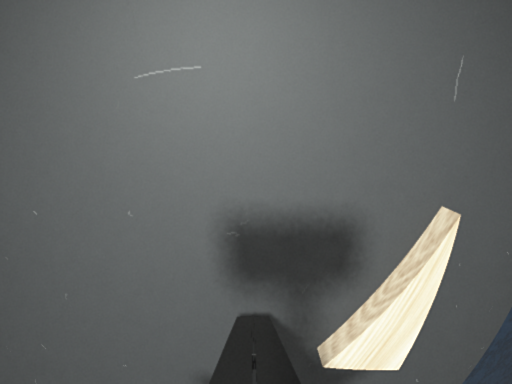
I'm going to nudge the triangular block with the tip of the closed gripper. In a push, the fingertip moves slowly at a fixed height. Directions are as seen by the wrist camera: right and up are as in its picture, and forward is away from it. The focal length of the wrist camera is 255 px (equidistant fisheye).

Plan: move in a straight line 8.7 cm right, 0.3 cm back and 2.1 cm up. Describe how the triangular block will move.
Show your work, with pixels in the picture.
The push goes from (253, 322) to (414, 274).
In the picture, it goes mostly right.
The center of mass is at (391, 320). Projected to the push's height, it's at (388, 316).
The push's line passes above the center of mass.
Pushing right, above the center of mass, turns it clockwise.
Answer: It slides, and turns clockwise by about 25° (seen from above).
